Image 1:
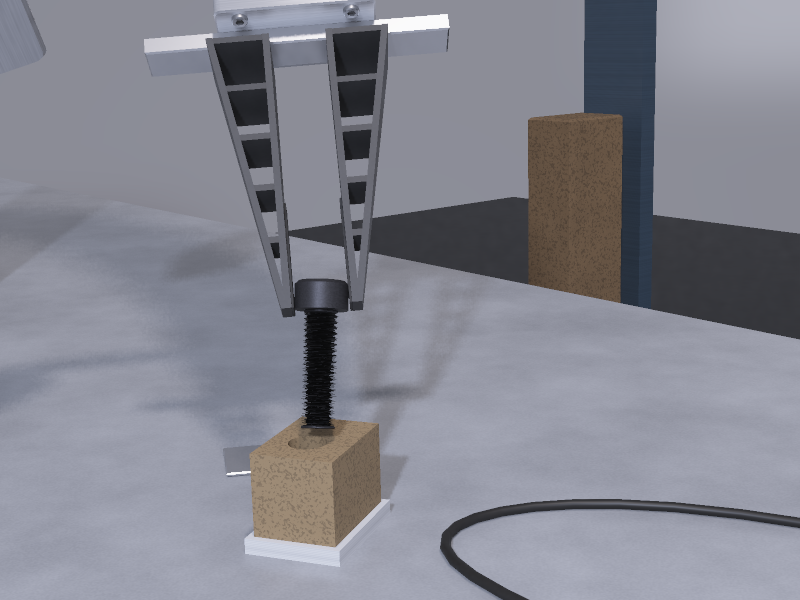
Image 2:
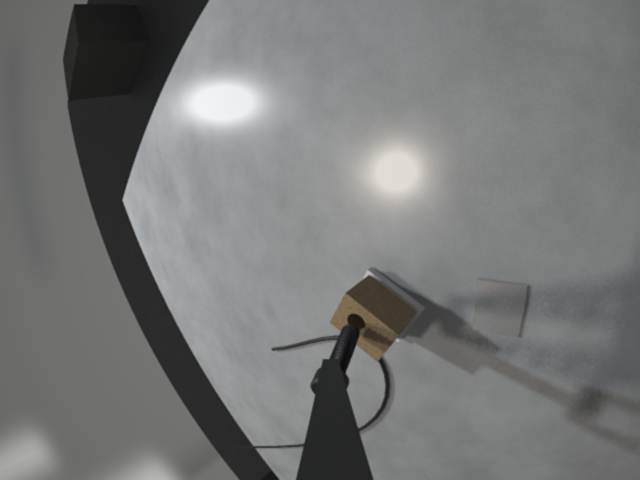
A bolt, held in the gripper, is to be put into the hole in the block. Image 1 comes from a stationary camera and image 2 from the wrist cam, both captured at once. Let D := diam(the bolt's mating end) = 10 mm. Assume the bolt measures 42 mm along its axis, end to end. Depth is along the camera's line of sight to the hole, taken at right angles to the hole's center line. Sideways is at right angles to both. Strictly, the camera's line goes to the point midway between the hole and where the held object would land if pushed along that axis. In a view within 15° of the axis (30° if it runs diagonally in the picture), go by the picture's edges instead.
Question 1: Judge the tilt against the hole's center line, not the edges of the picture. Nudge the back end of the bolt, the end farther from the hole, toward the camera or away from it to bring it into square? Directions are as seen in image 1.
Toward the camera
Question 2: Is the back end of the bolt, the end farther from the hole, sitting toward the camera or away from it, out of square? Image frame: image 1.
Away from it
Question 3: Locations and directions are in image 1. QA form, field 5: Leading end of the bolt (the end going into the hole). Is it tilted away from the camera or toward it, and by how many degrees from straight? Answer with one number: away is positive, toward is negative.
-19°
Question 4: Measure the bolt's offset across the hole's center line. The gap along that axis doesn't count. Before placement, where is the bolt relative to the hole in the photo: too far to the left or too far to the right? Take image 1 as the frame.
It's too far to the right.
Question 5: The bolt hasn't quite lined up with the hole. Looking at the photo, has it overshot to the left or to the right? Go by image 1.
It has overshot to the right.
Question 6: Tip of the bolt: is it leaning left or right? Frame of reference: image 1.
Left.
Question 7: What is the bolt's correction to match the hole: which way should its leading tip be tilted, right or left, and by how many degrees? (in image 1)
Right, 4 degrees
